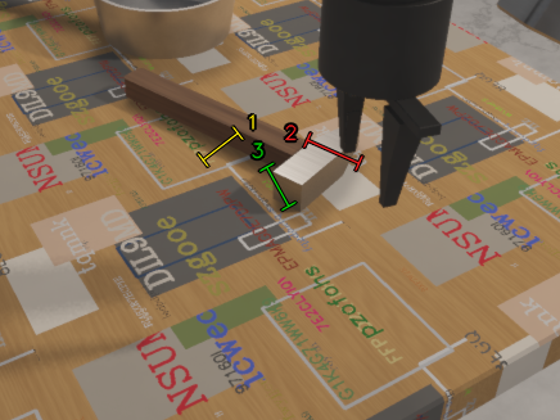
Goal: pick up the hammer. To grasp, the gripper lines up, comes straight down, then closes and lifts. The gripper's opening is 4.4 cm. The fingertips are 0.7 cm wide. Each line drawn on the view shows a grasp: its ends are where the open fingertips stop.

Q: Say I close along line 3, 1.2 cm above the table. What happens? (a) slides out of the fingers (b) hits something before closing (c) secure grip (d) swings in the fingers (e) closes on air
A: a
